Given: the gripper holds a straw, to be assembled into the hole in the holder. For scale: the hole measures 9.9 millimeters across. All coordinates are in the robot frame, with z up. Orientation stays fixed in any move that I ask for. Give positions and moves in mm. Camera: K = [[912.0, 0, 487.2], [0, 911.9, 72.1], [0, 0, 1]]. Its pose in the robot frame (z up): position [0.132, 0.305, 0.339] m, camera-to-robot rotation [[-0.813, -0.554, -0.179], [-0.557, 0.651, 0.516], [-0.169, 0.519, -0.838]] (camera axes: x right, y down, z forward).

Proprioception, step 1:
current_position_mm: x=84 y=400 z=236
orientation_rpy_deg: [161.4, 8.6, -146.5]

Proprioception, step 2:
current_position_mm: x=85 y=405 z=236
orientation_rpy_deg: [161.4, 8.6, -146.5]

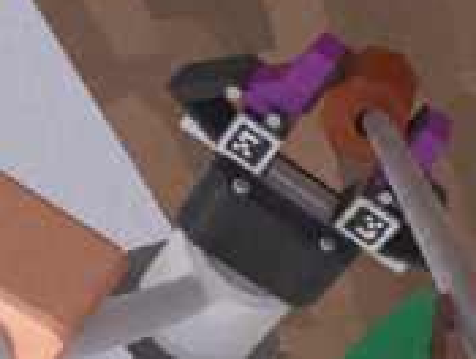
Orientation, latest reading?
[161.4, 8.6, -146.5]
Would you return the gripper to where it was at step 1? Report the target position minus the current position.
x=-1 y=-5 z=0
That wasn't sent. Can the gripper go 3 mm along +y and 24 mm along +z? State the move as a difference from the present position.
x=0 y=3 z=24
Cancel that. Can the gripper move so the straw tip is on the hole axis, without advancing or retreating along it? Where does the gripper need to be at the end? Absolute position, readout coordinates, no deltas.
x=86 y=408 z=237
